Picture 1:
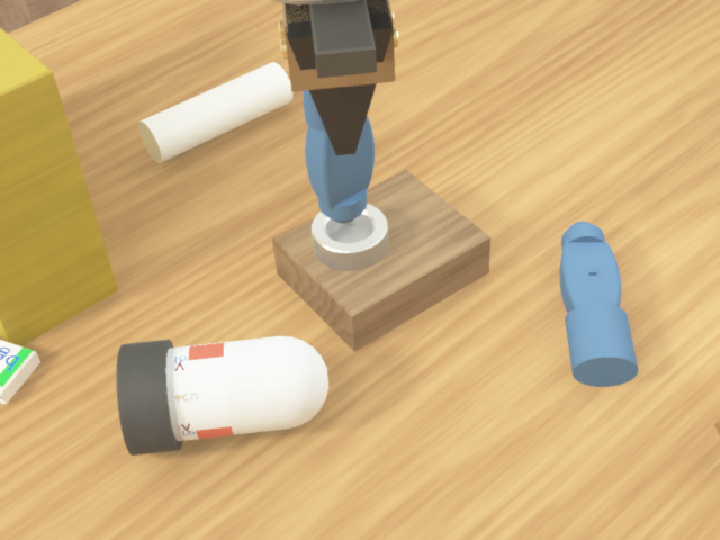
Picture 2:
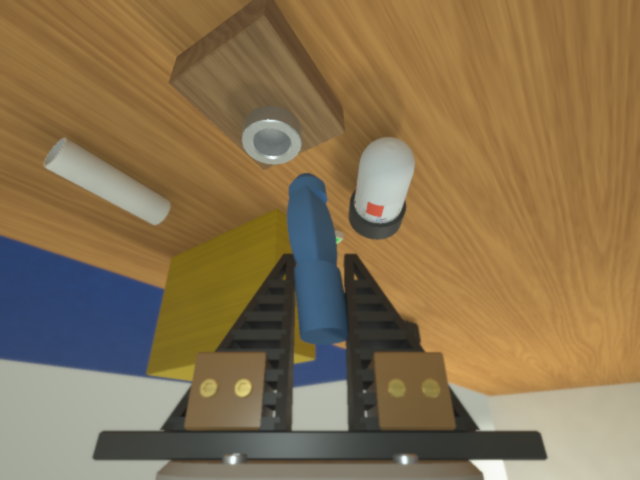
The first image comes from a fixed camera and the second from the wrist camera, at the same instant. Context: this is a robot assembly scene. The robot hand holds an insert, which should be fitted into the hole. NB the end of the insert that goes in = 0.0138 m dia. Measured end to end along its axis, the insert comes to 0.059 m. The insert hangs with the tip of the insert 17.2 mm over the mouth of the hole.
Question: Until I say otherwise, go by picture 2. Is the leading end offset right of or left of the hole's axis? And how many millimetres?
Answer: 13 mm right
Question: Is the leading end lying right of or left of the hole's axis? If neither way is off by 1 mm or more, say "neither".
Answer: right
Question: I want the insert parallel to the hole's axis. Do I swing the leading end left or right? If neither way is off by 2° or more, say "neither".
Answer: right
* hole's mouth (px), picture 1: (349, 225)
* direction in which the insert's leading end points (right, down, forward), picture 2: [-0.12, -0.85, 0.52]
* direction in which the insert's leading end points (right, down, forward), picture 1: [0.03, 0.64, 0.77]
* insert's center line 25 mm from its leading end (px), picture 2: (313, 236)
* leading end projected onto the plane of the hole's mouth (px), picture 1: (346, 255)
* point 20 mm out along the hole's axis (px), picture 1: (345, 175)
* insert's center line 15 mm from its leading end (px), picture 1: (341, 175)
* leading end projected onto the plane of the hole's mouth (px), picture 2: (305, 147)
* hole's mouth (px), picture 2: (271, 144)
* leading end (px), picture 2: (305, 180)
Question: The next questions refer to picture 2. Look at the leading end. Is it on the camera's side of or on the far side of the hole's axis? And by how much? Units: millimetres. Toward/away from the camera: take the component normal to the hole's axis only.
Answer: 1 mm to the far side
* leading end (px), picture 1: (343, 212)
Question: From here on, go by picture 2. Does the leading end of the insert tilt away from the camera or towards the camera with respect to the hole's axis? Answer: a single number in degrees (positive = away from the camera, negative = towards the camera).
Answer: 1
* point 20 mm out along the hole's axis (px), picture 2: (269, 183)
